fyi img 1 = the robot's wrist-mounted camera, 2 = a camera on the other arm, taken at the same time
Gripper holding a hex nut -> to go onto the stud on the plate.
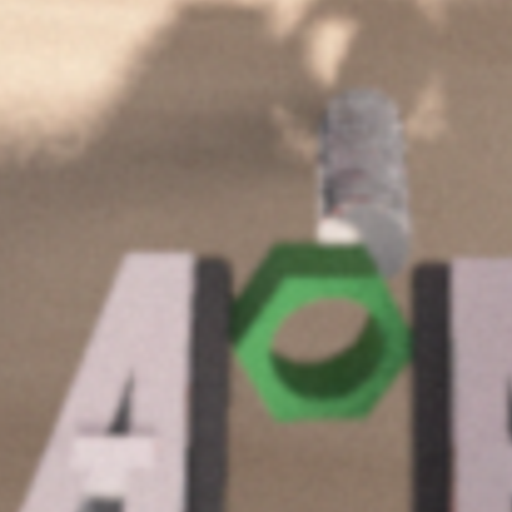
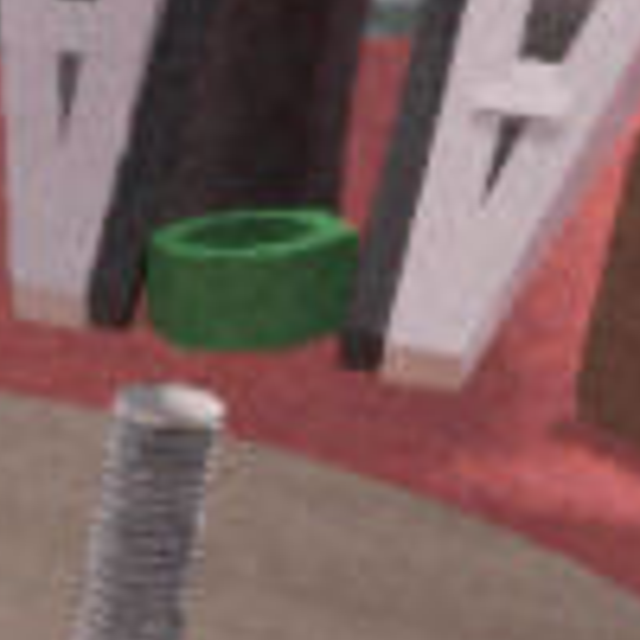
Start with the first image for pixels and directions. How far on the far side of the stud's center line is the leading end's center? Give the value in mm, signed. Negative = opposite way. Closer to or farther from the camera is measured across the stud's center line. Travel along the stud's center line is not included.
+2.6
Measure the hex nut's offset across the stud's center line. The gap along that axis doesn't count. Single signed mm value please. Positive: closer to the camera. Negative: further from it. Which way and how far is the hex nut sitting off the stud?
-2.6
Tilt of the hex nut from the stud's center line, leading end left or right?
Left
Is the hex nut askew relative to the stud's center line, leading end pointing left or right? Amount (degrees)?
Left, 11 degrees
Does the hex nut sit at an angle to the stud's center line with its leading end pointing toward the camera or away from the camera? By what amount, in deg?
Toward, 1 degree
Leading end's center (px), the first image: [312, 310]
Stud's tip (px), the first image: [364, 246]
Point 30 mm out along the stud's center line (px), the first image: [373, 508]
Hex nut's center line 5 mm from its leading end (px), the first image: [327, 349]
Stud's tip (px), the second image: [169, 401]
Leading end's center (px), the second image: [250, 329]
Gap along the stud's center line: 3.7 mm
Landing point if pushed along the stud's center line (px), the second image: [237, 397]
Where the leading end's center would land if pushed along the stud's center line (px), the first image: [312, 283]
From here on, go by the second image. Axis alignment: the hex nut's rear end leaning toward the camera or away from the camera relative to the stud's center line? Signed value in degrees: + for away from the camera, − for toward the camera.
+2
